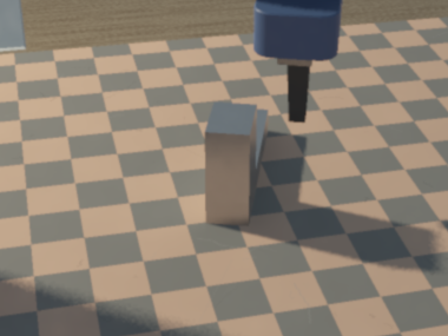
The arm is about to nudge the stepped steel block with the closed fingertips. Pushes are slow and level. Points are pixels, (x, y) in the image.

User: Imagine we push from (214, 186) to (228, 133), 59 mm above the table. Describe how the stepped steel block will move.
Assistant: It slides along with almost no turn.
